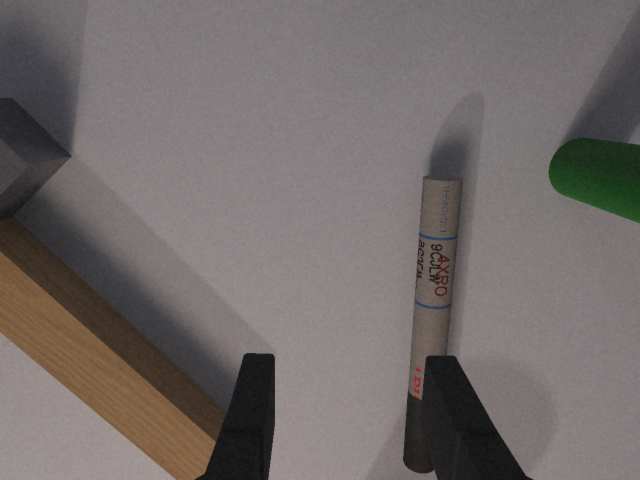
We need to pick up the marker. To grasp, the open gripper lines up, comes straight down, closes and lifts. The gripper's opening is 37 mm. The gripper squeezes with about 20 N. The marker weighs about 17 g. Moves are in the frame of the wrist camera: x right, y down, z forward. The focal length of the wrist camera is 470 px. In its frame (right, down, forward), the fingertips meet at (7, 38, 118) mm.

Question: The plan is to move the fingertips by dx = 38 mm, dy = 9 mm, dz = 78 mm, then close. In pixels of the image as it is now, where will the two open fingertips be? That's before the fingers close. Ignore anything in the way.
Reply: (385, 352) and (473, 353)

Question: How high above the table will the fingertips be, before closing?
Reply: 25 mm

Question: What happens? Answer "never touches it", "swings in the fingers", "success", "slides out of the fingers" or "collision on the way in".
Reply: never touches it

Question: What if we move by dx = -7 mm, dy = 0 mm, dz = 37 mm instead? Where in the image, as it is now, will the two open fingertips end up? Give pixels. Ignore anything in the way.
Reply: (264, 354) and (376, 355)

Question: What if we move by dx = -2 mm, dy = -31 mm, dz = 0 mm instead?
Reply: (267, 267) and (414, 270)
